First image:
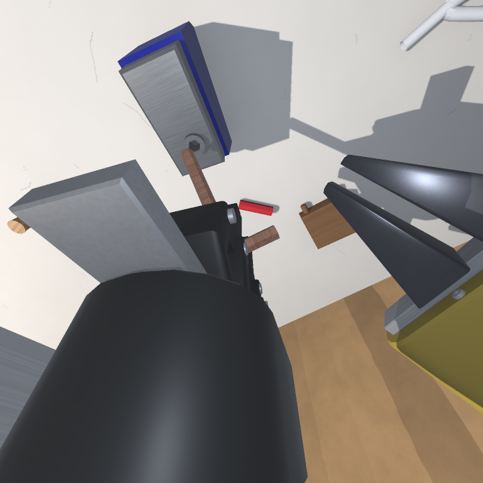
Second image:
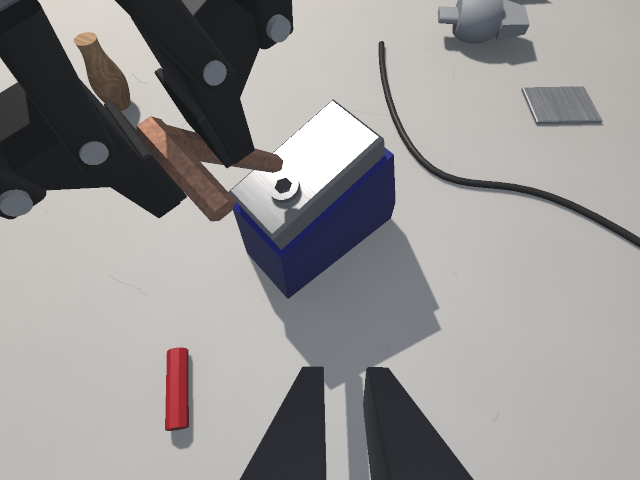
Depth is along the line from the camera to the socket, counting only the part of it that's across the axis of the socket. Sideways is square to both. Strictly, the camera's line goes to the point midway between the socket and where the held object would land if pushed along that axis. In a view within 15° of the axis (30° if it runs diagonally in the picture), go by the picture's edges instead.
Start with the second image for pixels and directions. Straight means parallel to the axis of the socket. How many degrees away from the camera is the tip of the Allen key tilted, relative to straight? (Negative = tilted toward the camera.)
19°
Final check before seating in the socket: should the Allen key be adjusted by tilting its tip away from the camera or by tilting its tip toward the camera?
It should be adjusted by tilting its tip 19° toward the camera.
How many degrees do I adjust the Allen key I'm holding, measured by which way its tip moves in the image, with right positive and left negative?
-18°
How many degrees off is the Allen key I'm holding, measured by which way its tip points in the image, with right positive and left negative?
18°
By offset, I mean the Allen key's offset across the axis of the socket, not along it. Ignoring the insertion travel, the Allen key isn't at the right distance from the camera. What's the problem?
It's too far from the camera.
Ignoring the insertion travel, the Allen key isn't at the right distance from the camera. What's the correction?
Bring it closer to the camera.
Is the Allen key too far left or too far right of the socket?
right
